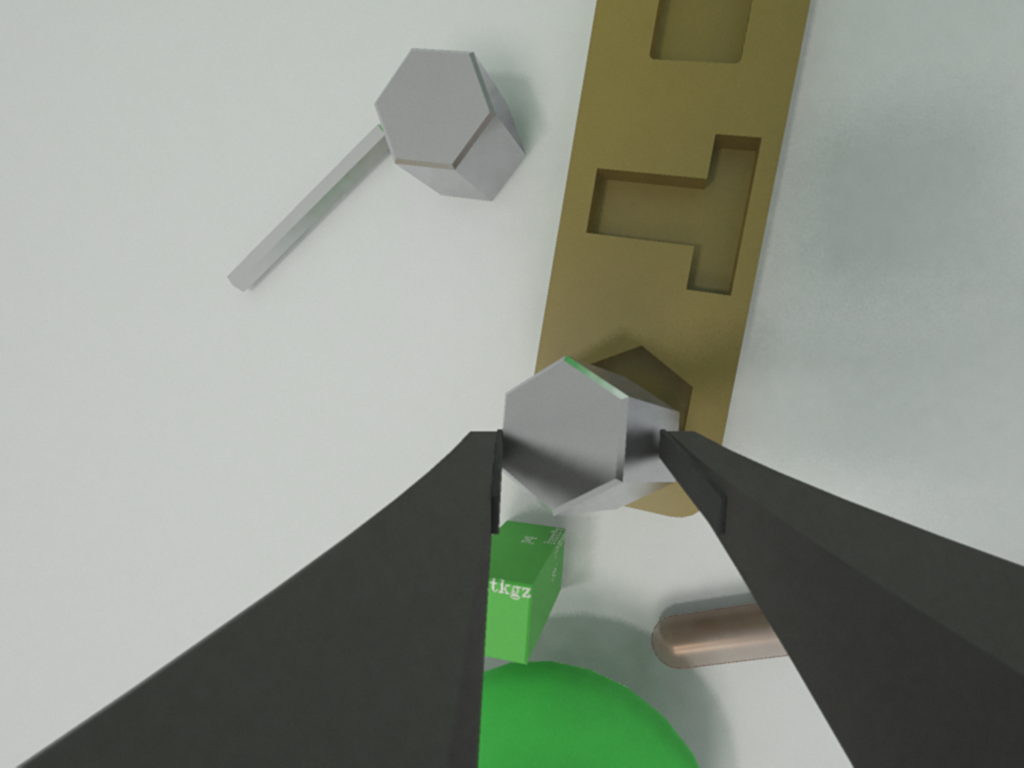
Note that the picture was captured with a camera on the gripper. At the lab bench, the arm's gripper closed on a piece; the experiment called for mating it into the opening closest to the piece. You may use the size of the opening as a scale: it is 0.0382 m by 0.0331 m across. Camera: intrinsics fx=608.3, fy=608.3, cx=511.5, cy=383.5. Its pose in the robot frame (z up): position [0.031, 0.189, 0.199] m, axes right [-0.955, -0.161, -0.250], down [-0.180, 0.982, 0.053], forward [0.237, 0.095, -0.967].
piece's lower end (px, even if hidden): (622, 442)
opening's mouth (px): (629, 408)
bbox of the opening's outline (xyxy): [571, 348, 691, 468]
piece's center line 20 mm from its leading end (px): (592, 438)
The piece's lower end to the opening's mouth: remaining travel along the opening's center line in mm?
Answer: Can't tell exactly from nearly end-on: about 8 to 27 mm. A side view would help.
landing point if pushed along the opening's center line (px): (625, 436)
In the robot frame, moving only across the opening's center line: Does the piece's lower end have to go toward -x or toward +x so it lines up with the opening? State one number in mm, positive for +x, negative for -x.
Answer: +0.3
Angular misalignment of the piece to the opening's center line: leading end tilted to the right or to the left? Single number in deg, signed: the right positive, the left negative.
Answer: +18
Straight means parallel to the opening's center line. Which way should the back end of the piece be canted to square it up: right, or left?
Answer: It should be canted right.
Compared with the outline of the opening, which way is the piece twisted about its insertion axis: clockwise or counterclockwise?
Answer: It's twisted counterclockwise.
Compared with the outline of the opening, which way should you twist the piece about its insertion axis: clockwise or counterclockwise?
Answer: Twist it clockwise.
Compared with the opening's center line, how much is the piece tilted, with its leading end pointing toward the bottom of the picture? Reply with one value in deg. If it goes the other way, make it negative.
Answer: +10
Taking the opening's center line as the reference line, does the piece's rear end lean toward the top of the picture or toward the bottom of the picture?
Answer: up
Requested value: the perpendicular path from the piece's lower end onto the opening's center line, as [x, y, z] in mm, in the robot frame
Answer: [0.3, -8.6, 0.0]
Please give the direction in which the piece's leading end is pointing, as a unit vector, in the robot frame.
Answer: [-0.33, 0.12, -0.93]
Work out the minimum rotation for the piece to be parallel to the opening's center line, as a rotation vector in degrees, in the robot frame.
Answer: [-7, -20, 0]
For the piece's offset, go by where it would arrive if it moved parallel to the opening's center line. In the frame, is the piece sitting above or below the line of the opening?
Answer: Below
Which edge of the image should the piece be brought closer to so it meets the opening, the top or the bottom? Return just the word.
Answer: top
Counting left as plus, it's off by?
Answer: 1.2 mm
